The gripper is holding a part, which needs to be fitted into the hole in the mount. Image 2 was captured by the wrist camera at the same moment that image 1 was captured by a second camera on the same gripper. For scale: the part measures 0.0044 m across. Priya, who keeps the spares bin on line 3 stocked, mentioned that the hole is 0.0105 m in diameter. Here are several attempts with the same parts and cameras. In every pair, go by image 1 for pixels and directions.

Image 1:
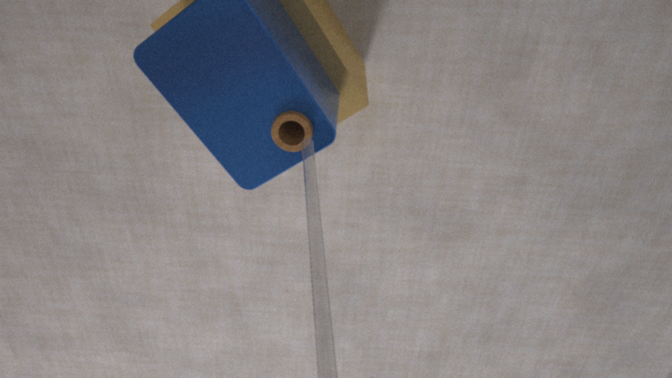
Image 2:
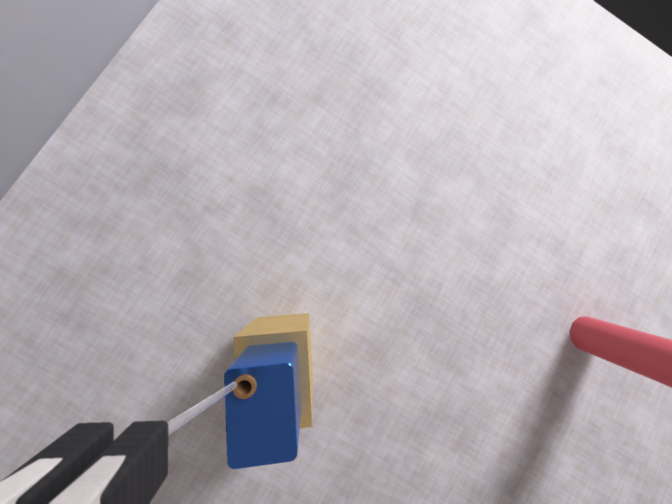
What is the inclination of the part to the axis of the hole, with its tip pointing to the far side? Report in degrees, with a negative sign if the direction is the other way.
-8.4
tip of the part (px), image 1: (307,142)
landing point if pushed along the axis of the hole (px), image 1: (308,136)

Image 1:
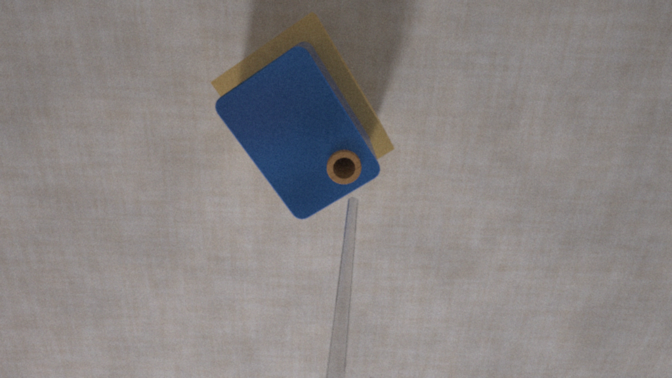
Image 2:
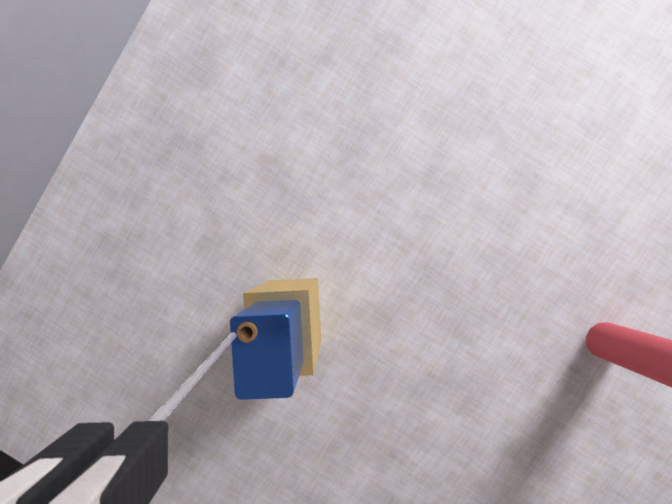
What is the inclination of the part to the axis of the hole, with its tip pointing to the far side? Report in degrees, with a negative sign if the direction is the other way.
-2.2
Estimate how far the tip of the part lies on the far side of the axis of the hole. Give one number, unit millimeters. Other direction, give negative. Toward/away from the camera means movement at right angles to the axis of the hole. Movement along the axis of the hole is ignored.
7
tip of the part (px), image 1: (353,201)
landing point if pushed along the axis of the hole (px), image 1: (350,181)

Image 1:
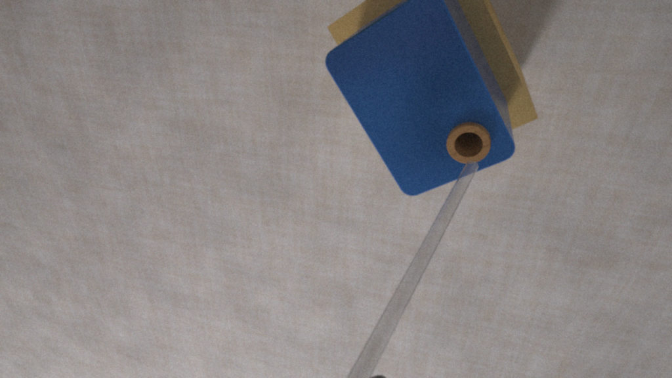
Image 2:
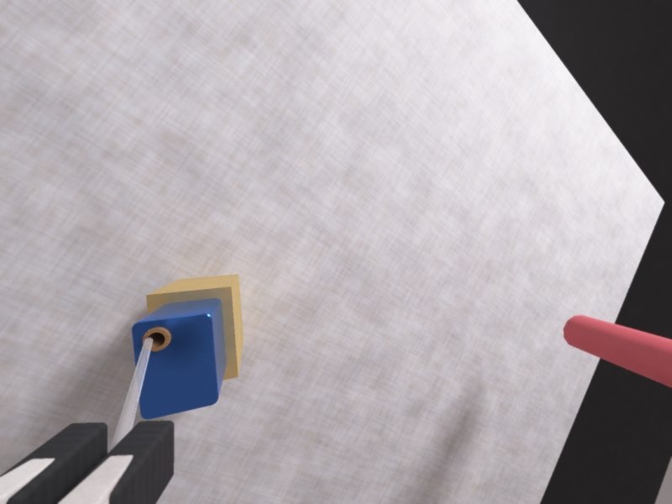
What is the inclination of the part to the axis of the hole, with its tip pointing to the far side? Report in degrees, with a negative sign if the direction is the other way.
-5.5
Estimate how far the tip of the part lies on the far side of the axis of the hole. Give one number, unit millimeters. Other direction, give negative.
3
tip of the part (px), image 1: (472,165)
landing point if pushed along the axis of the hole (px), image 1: (472,152)

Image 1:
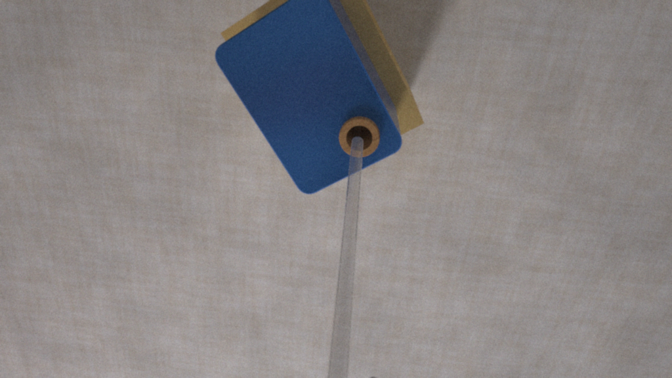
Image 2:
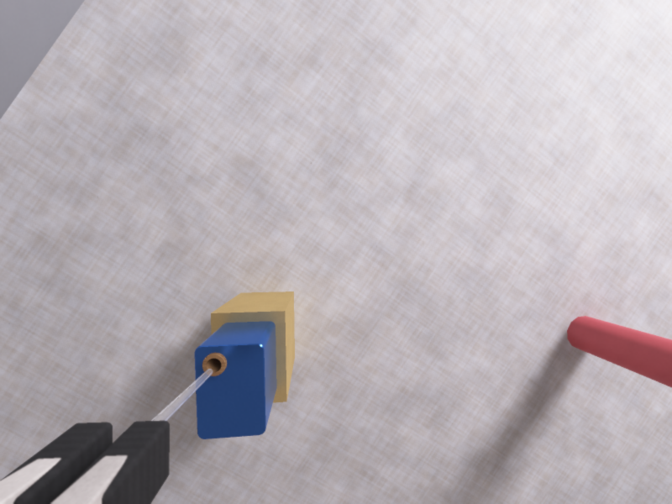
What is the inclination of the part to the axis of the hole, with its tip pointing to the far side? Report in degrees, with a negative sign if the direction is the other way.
-16.4
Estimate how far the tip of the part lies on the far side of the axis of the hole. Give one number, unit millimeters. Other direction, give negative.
-1
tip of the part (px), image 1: (357,141)
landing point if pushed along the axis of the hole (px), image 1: (358,136)

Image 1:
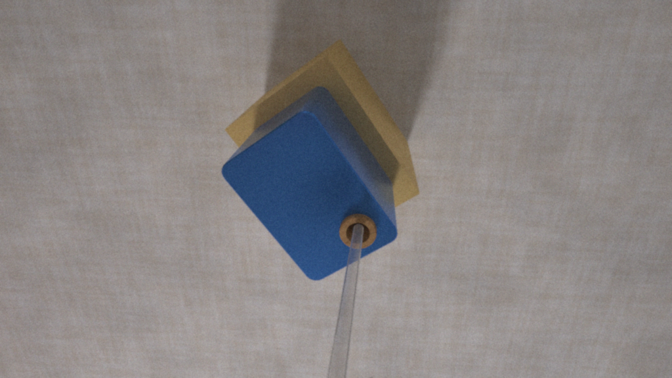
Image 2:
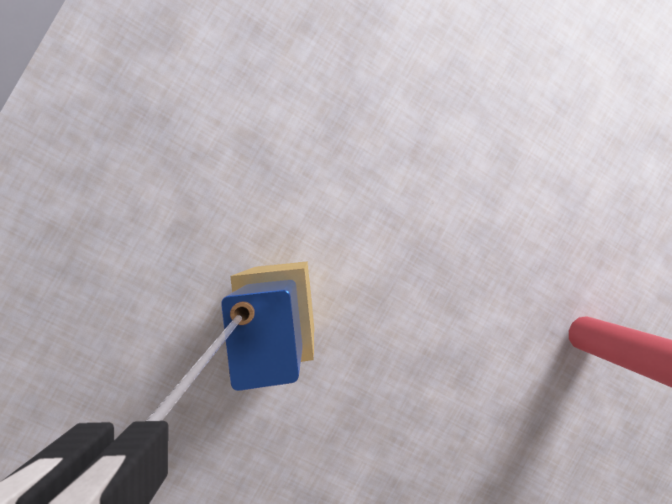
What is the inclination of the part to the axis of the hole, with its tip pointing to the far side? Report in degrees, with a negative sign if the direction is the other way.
7.2
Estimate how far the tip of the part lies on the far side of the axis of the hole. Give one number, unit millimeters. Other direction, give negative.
-3
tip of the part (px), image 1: (358,228)
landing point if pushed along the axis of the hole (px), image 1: (358,227)

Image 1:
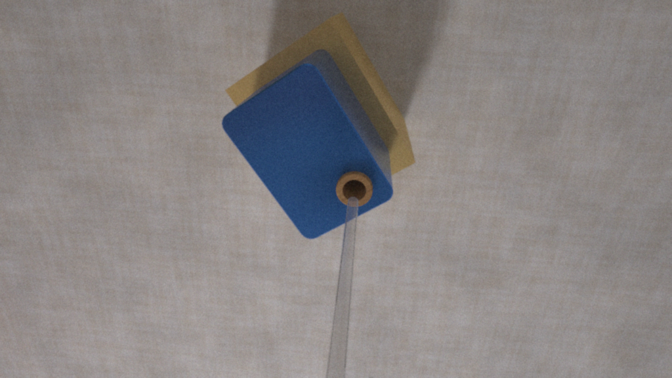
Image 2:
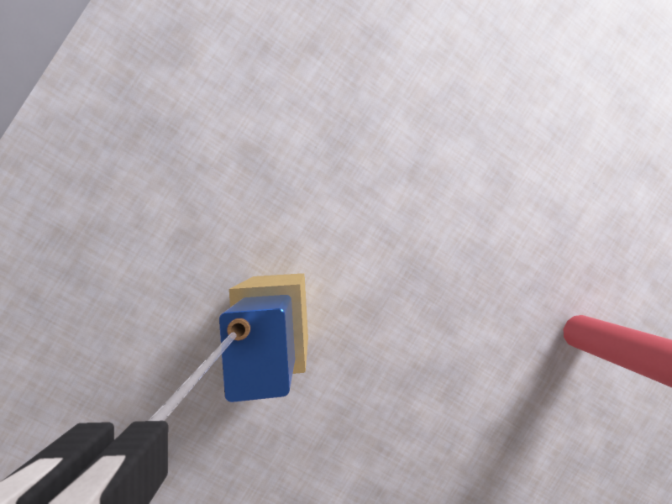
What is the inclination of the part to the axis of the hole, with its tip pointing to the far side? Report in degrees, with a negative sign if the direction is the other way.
0.0
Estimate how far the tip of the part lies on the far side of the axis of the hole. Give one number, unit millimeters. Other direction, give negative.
0
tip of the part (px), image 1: (353,201)
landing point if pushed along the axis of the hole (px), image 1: (354,190)
